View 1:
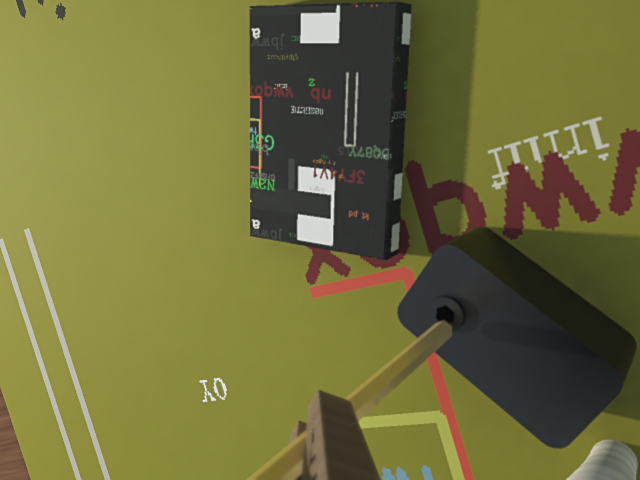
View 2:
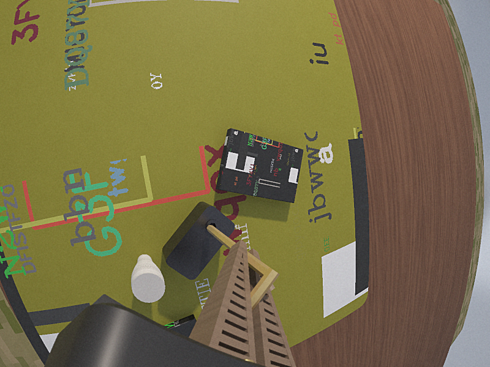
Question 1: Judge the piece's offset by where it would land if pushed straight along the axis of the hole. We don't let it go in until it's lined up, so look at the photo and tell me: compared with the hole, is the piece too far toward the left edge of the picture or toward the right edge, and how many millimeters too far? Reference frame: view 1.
Toward the right edge, 0.9 mm
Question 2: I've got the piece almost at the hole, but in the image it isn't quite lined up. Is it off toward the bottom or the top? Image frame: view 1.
bottom
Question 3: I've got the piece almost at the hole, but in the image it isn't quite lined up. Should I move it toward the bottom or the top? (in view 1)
top
